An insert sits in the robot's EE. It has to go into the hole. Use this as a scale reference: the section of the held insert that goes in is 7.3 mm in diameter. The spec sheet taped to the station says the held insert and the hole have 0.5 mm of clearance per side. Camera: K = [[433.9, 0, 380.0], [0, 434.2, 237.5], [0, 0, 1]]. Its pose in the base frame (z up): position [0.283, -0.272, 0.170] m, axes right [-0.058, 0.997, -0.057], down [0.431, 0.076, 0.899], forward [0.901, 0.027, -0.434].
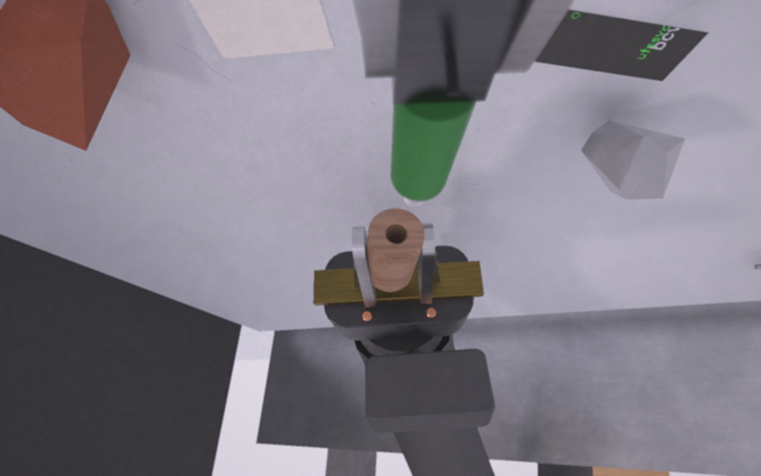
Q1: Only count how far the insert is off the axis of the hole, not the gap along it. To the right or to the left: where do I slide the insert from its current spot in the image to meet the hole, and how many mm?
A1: To the left, 3.4 mm
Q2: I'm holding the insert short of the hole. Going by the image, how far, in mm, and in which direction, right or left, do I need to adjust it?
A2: 3.4 mm, left
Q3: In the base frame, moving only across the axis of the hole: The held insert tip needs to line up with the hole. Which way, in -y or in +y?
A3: -y
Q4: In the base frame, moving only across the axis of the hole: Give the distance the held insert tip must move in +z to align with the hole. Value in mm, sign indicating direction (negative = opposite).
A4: 1.6
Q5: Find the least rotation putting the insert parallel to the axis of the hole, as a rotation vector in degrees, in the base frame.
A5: [0, -9, -2]
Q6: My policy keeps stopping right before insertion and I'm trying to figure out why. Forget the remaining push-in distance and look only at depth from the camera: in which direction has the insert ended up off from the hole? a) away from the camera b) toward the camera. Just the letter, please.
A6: a
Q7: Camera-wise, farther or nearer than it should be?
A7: Farther
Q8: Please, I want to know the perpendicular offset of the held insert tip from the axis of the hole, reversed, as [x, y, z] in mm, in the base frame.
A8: [0.1, -3.7, 1.6]
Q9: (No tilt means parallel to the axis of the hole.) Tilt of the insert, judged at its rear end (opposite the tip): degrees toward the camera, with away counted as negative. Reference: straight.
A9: 9°
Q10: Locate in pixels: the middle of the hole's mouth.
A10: (396, 233)
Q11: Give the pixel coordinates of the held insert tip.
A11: (414, 196)
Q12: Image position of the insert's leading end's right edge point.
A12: (425, 198)
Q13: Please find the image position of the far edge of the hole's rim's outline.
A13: (398, 223)
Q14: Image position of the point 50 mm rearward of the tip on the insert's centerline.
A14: (430, 116)
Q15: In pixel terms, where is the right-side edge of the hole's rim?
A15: (407, 235)
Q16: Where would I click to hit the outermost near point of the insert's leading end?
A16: (412, 206)
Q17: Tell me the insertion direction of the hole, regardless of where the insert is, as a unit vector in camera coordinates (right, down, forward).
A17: [-0.04, 0.39, 0.92]
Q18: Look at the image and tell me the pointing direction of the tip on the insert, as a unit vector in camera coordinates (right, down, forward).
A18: [0.01, 0.25, 0.97]
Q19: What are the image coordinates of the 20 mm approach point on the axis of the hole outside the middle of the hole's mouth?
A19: (401, 209)
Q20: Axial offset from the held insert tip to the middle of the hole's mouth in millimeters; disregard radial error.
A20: 27.1 mm
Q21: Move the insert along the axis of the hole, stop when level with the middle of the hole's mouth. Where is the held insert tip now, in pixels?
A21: (406, 230)
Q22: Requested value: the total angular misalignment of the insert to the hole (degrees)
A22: 9°
